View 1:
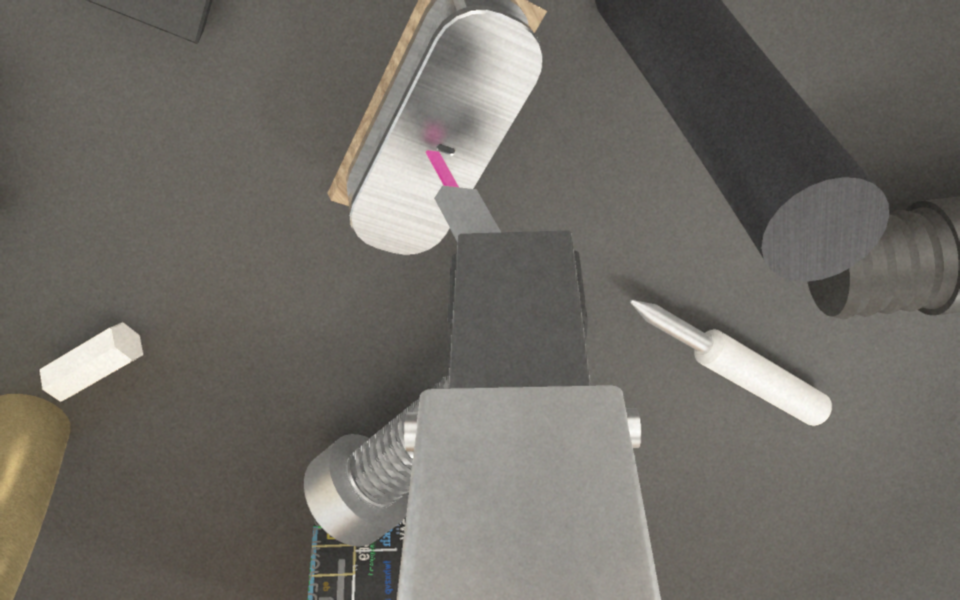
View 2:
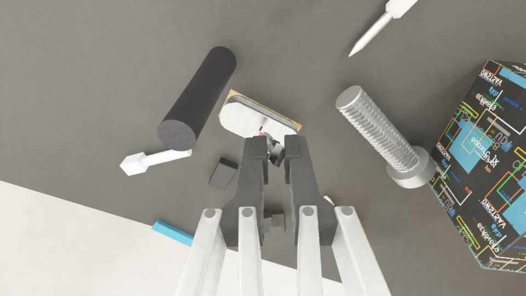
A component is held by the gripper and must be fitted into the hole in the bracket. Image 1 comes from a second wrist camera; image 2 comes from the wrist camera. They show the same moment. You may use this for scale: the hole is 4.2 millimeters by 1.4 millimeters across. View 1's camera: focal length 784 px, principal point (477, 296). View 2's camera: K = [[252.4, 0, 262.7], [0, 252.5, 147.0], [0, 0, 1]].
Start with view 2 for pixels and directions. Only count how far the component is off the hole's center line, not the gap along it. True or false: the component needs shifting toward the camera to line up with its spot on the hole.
True

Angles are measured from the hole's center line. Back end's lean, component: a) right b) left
a

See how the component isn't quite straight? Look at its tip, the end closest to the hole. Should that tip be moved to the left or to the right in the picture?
Right

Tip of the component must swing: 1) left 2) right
2

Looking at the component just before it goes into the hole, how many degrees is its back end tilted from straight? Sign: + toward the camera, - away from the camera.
+16°

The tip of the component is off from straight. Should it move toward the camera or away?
toward

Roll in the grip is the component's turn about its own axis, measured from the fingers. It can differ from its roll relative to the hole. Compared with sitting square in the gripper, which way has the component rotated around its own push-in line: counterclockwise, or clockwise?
It has rotated clockwise, by 29 degrees.

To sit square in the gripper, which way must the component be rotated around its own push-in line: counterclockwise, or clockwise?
It must be rotated counterclockwise, by 29 degrees.
